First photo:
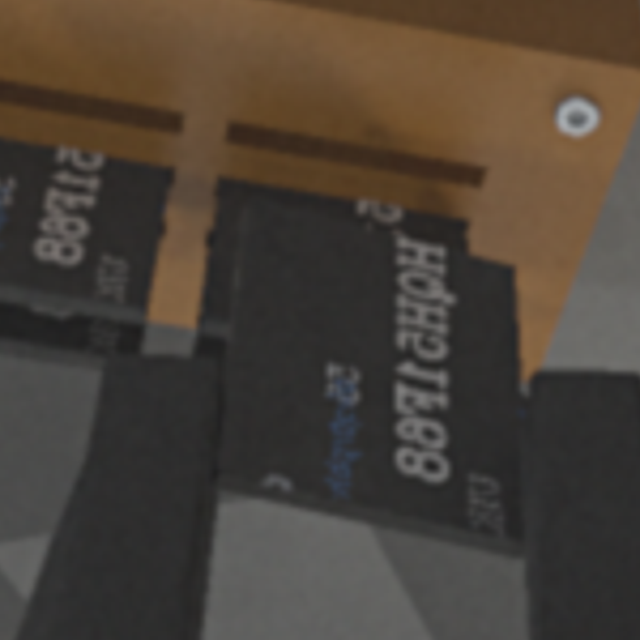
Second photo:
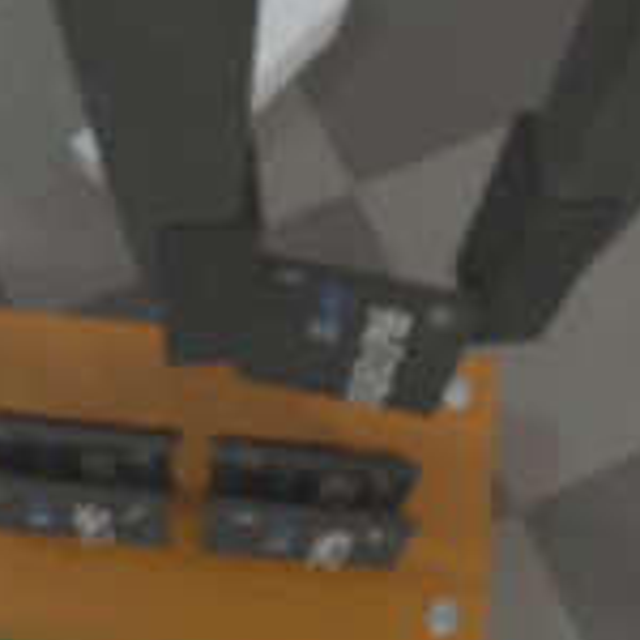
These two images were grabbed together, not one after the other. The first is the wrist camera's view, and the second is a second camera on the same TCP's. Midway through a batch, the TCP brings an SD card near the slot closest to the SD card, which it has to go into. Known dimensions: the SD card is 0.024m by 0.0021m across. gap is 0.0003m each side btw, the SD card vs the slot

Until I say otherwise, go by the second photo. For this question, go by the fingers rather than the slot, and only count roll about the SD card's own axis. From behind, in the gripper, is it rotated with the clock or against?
with

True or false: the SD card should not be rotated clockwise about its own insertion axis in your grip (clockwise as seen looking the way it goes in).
True

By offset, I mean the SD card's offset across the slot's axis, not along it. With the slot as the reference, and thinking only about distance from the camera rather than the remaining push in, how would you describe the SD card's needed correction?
Closer to the camera

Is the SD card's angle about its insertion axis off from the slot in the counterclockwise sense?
No.

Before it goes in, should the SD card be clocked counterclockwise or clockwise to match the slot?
counterclockwise

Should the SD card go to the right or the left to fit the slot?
It should go to the left.

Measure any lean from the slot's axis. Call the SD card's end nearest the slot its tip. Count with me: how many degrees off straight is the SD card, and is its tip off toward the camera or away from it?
2 degrees, toward the camera.

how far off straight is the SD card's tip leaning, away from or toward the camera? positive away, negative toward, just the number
-2°

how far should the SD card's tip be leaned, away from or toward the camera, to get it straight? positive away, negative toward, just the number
+2°
